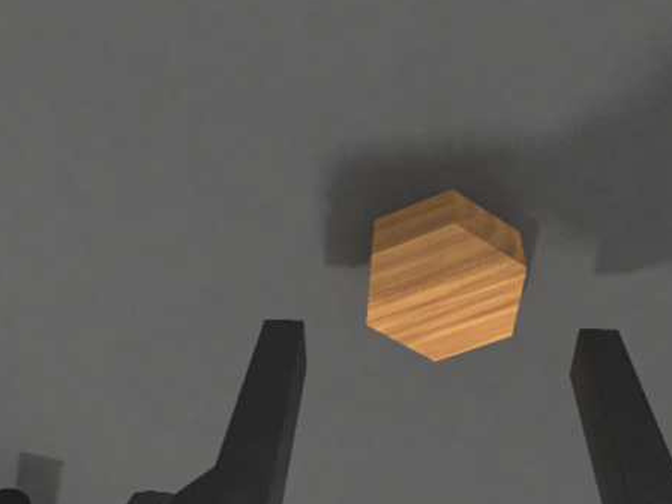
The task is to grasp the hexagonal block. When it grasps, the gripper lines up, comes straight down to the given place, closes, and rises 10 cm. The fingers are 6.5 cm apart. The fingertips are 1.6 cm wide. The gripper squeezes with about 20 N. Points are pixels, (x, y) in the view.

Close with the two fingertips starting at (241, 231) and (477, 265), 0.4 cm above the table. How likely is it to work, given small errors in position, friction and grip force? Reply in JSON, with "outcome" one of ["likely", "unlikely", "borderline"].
{"outcome": "unlikely"}
